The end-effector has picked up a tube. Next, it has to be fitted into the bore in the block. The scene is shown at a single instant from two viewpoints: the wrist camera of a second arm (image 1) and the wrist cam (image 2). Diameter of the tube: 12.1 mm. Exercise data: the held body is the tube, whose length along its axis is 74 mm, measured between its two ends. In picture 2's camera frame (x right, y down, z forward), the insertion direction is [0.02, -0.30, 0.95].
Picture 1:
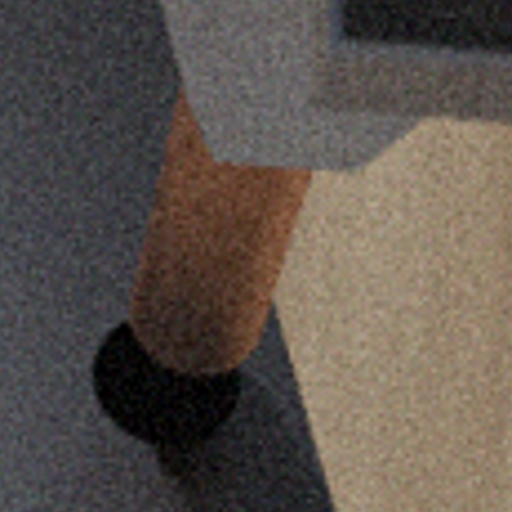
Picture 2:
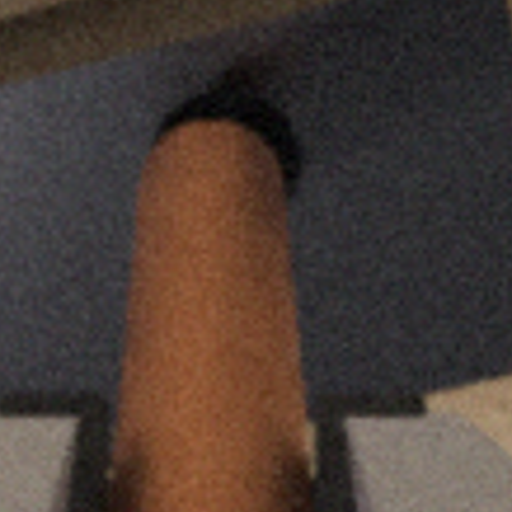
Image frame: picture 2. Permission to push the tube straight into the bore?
No. Move the tube 1.2 mm to the right and 1.3 mm away from the viewer. Then slide it straight in.
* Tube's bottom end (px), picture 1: (196, 312)
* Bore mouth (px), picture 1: (165, 378)
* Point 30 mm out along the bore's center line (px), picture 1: (209, 212)
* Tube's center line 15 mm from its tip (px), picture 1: (219, 232)
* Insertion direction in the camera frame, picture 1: [-0.08, 0.56, 0.83]
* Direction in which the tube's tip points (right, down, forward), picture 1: [-0.08, 0.54, 0.84]
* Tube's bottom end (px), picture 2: (211, 188)
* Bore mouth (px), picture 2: (226, 161)
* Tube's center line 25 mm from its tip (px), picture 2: (211, 309)
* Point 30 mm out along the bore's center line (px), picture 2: (219, 296)
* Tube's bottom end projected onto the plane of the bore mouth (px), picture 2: (214, 146)
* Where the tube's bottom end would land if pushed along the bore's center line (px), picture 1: (181, 368)
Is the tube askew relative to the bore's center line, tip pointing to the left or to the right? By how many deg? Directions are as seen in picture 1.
0 degrees
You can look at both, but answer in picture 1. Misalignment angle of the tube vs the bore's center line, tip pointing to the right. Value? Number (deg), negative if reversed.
0
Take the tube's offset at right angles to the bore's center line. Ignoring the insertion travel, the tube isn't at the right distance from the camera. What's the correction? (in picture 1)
Bring it closer to the camera.
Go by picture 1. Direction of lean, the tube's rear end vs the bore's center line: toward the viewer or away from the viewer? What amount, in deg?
1 degree toward
